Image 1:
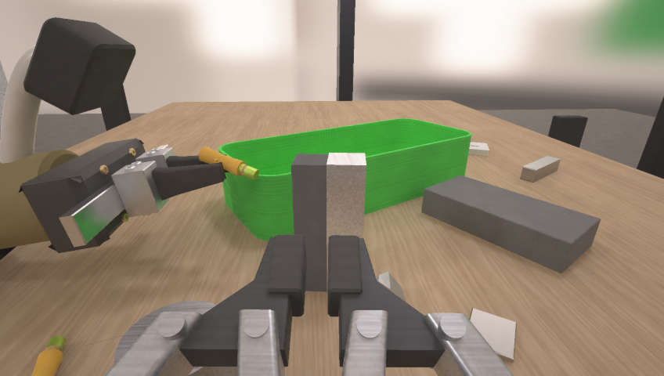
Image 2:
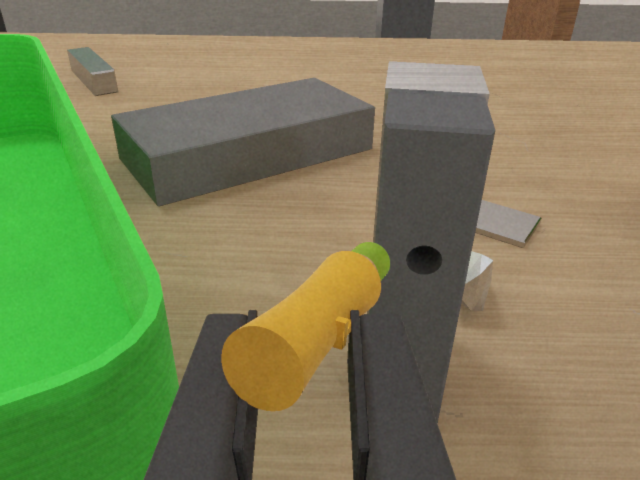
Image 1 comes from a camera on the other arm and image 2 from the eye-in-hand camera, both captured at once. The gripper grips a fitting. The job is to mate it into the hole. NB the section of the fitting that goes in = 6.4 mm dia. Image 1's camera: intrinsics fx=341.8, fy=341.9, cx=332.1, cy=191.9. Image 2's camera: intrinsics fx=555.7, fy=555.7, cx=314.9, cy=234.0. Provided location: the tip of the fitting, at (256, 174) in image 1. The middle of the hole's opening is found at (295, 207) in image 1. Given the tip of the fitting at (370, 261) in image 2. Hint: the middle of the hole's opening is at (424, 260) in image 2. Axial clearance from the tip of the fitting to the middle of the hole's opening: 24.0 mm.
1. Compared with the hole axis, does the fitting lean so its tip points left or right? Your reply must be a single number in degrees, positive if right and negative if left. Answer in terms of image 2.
14

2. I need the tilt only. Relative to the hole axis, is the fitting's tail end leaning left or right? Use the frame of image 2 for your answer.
left

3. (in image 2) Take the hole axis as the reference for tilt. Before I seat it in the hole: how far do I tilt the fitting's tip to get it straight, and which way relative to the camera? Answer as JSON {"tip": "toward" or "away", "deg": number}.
{"tip": "toward", "deg": 16}

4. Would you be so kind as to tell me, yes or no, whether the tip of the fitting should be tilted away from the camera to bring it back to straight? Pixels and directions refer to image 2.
No

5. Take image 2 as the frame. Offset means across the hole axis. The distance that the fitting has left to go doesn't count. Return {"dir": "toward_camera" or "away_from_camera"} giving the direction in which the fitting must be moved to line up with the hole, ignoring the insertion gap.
{"dir": "away_from_camera"}

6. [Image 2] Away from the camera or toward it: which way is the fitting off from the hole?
toward
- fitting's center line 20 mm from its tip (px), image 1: (226, 163)
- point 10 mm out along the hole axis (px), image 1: (278, 207)
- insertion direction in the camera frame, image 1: [1.00, 0.03, -0.05]
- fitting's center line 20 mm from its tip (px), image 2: (322, 309)
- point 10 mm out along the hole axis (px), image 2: (424, 290)
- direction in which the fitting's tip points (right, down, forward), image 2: [0.39, -0.26, 0.88]
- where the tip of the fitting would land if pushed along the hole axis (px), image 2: (379, 189)
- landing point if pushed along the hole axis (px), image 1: (297, 175)

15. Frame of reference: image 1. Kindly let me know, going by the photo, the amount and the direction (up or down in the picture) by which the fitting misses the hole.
Up, 18 mm

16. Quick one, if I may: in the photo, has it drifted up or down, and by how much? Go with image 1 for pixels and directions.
Up, 18 mm
